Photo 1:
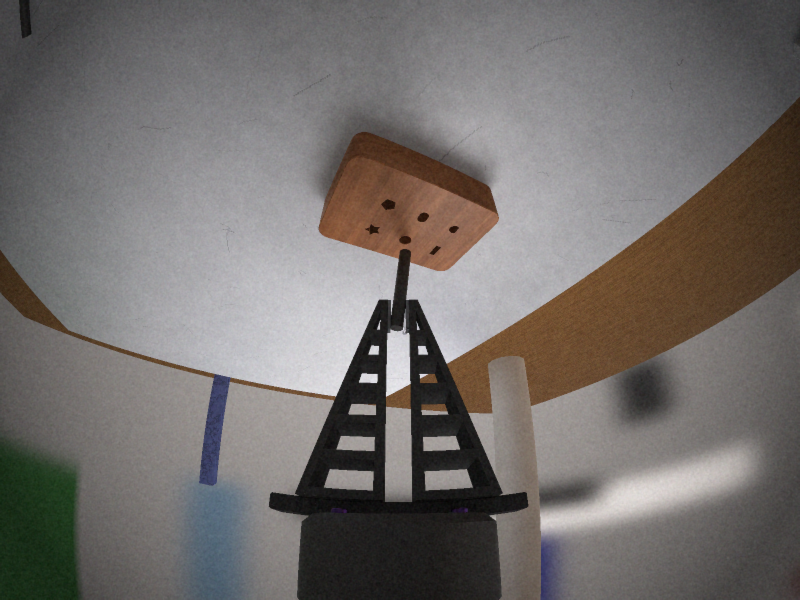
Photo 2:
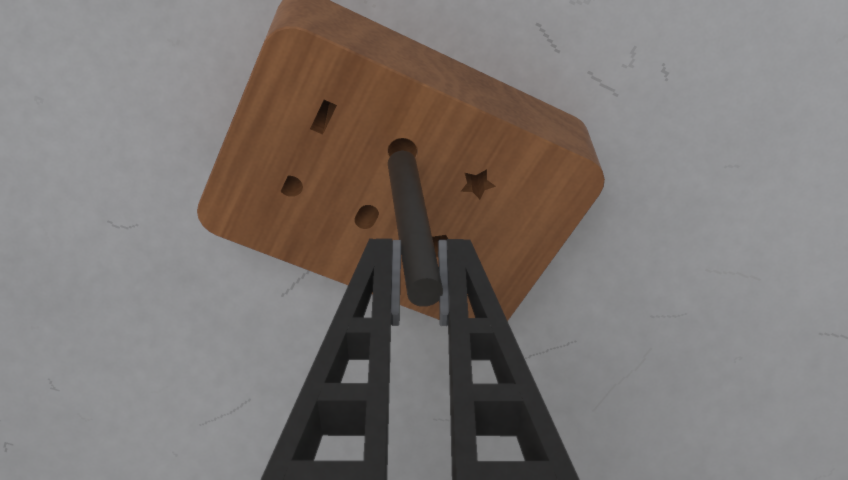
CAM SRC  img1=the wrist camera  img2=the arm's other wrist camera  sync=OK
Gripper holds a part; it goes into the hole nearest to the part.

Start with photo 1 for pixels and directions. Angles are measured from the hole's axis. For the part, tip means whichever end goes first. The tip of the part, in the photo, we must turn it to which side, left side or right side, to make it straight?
left
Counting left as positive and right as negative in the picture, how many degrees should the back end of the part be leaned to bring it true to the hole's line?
-6°
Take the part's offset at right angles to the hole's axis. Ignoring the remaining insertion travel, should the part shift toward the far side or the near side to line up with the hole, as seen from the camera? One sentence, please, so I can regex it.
It should shift toward the near side.
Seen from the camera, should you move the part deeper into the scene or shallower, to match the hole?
Shallower
